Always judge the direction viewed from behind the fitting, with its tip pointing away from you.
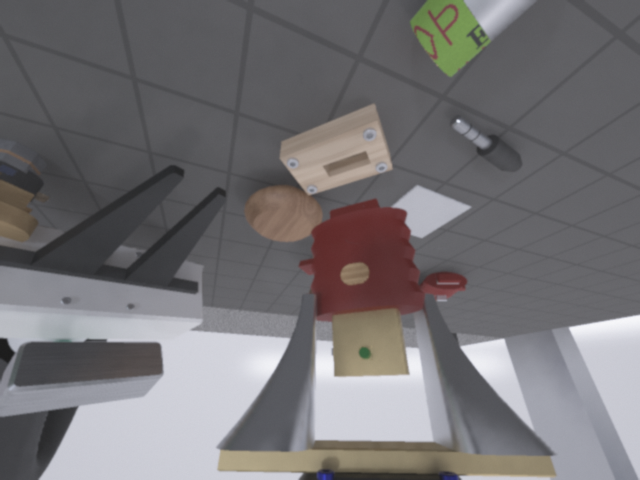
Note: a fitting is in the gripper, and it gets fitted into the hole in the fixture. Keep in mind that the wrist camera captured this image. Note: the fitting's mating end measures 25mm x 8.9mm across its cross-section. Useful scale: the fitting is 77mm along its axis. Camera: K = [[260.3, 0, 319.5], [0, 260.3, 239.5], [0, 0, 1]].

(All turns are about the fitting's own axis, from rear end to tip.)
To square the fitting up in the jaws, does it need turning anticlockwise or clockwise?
clockwise
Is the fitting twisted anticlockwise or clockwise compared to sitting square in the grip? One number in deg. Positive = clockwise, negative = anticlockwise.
-22
